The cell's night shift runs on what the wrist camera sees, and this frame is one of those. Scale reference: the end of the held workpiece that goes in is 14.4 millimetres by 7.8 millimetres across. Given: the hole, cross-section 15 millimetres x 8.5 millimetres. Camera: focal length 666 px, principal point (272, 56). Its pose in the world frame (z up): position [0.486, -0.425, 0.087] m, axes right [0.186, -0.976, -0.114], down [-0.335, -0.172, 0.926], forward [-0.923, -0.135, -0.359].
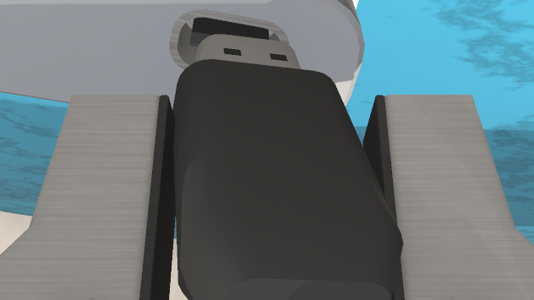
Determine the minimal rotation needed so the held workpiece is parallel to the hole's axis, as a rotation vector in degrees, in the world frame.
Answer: [-5, -2, 4]

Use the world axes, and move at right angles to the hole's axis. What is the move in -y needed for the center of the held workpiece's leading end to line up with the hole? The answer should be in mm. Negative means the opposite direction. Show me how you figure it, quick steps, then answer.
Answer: Move right ≈ -2.4 mm, along [0.13, -0.99, -0.11]
Move away from the camera ≈ -0.5 mm, along [-0.76, -0.17, 0.63]
y: -2.4 × -0.99 + -0.5 × -0.17 = 2.5 mm
So: -2.5

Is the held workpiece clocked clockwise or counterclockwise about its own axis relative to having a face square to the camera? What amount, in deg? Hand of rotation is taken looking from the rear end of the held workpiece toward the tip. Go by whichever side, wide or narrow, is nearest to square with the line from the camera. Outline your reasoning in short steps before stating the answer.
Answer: Across its tip, its midline runs from (195, 55) to (293, 66)
Square to the camera, that would run from (196, 72) to (294, 49)
So it's rolled about 22° clockwise
So: Clockwise, 22°

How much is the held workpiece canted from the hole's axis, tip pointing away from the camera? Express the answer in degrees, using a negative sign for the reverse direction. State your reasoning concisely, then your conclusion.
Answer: If it were straight, the held workpiece would be seen about 30° from end-on
It's seen about 30° from end-on
Its rear end leans 30 - 30 = 0°
So: 0

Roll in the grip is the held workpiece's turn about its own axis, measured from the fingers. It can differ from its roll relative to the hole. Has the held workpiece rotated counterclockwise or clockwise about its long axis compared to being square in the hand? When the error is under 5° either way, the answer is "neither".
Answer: Clockwise

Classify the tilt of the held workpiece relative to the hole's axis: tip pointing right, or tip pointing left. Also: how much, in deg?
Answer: Left, 7°

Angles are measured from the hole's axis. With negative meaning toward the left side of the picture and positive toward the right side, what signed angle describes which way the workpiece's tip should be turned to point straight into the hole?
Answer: +7°

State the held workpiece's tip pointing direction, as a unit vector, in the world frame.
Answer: [-0.66, 0.11, -0.74]

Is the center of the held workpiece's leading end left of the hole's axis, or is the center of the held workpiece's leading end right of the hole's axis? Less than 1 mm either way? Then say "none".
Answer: Right

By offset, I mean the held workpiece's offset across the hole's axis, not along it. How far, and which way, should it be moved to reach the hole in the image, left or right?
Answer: 2.4 mm left

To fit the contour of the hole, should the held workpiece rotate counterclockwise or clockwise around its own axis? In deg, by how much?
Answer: 0°
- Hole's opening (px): (229, 47)
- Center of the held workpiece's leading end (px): (245, 60)
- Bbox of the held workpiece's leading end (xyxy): [194, 33, 295, 86]
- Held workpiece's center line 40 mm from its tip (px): (295, 275)
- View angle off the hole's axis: 29°
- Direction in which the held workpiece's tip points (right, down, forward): [-0.15, -0.49, 0.86]
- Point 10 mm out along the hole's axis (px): (227, 84)
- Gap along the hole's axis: 2.9 mm
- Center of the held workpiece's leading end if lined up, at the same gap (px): (229, 57)
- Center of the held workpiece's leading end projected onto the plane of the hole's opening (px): (245, 51)
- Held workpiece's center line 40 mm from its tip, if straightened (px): (244, 281)
